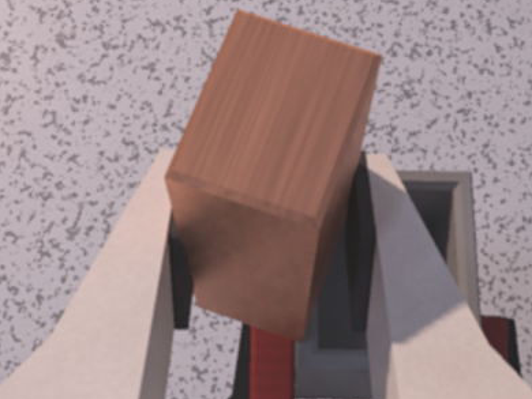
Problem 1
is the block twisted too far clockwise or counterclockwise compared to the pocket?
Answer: clockwise
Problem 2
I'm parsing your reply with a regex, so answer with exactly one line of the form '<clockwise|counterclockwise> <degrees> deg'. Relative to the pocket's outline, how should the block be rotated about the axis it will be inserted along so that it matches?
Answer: counterclockwise 19 deg
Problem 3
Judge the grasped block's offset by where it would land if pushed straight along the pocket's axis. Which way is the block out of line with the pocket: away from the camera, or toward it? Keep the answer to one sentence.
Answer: It is out of line toward the camera.
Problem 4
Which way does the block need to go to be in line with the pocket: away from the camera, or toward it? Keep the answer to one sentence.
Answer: It needs to go away from the camera.
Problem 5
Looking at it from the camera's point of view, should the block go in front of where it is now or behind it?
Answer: behind
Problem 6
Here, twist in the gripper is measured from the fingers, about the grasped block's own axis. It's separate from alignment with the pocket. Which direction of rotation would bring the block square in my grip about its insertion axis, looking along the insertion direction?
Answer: Counterclockwise
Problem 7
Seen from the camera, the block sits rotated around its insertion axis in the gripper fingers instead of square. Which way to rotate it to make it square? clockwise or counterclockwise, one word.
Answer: counterclockwise
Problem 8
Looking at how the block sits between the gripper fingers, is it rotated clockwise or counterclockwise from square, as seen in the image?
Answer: Clockwise
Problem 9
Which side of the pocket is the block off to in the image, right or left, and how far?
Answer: Left, 19 mm
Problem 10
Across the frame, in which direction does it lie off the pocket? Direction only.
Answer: left
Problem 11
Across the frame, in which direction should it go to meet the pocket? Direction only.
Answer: right
